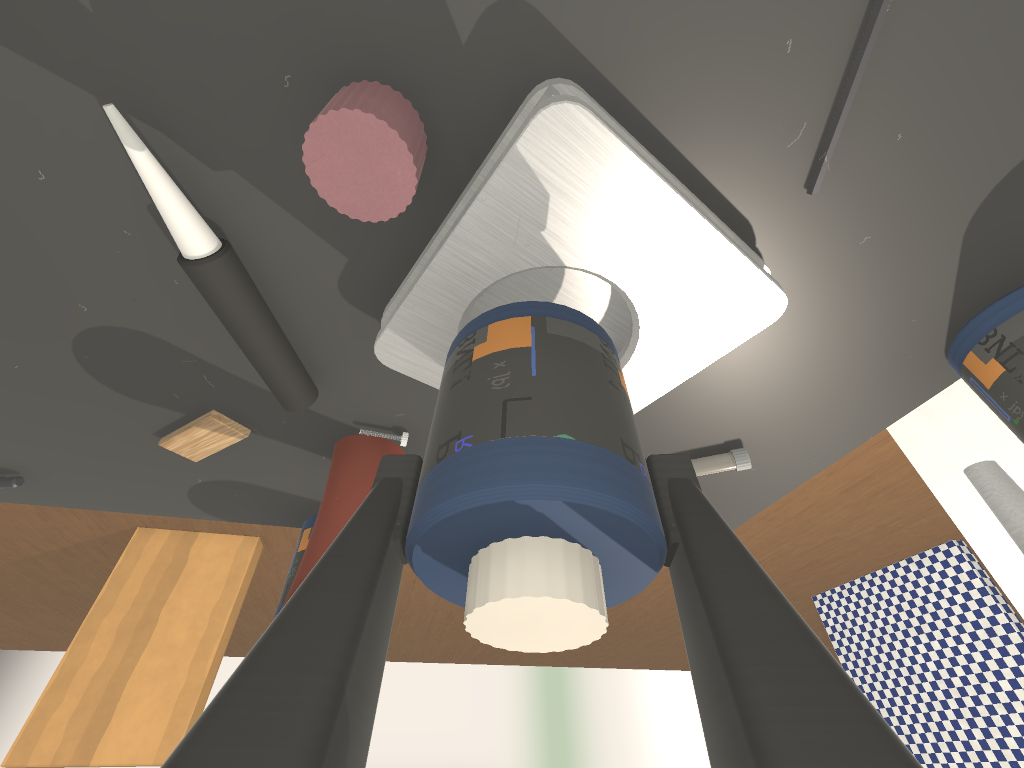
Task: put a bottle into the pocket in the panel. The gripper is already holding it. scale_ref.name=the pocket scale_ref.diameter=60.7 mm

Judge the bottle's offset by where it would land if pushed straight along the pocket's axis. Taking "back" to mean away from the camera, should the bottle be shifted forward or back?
forward
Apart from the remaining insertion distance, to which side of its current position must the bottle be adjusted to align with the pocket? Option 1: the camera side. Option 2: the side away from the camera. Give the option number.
1
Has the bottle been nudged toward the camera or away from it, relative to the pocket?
Away from it
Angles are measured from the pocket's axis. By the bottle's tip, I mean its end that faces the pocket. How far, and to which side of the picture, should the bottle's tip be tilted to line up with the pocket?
2° to the left
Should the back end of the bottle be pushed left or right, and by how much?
Right, 2°
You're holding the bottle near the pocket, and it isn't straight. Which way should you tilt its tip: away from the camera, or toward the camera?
toward
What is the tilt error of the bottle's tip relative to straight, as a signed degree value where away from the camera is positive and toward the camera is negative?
+7°
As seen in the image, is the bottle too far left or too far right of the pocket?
Too far left
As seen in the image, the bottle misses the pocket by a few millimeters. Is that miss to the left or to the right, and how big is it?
To the left, 6.4 mm
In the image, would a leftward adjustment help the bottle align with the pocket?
No
